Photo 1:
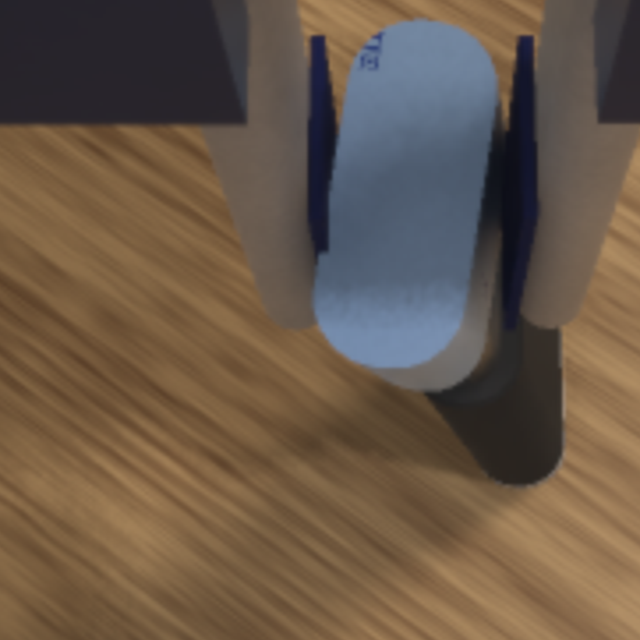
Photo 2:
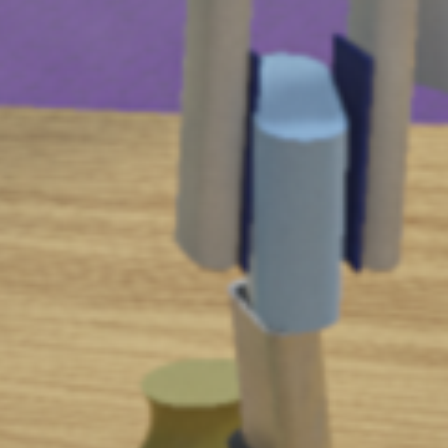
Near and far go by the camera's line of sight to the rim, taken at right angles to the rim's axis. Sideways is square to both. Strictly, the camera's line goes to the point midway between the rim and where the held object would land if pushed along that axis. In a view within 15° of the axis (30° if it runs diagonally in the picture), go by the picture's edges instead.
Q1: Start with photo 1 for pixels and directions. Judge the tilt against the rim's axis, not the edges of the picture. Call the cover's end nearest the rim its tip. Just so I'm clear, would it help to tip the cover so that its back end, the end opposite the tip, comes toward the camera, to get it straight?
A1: No
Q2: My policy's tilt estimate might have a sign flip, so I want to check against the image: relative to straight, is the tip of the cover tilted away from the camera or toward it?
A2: The tip is tilted away from the camera.
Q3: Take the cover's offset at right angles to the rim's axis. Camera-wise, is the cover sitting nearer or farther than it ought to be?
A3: nearer
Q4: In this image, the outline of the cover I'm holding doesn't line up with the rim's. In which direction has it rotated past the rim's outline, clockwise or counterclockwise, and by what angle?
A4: Clockwise, 10°.
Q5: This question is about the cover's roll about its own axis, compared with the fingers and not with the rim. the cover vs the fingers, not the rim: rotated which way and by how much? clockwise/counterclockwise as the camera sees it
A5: clockwise, 9°
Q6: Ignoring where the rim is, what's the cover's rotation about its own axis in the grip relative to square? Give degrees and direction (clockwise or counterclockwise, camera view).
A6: 9° clockwise
